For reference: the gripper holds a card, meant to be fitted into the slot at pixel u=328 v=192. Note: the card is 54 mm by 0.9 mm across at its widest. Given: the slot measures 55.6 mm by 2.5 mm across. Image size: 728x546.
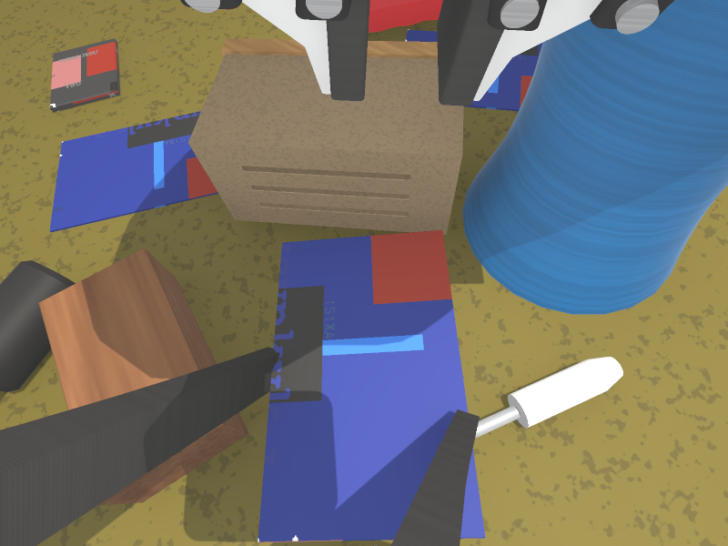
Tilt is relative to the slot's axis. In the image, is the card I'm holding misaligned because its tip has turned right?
No

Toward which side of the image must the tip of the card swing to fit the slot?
Right

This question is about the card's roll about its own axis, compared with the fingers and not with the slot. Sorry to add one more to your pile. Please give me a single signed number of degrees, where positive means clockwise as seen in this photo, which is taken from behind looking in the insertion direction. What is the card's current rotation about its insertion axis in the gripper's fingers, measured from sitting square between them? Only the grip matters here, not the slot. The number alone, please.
8.0

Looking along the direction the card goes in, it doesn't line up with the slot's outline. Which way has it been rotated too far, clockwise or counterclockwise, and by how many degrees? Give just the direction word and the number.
counterclockwise 2.2

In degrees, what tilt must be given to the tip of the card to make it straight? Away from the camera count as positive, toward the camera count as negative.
-3.2°

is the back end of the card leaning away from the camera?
no

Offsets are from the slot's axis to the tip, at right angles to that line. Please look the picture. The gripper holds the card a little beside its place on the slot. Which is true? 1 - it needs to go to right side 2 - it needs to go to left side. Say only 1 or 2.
2

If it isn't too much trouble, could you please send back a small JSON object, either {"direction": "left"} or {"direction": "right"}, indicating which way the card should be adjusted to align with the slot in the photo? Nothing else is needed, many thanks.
{"direction": "left"}

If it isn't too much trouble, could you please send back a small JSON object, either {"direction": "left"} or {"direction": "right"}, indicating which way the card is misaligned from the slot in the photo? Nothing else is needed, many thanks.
{"direction": "right"}
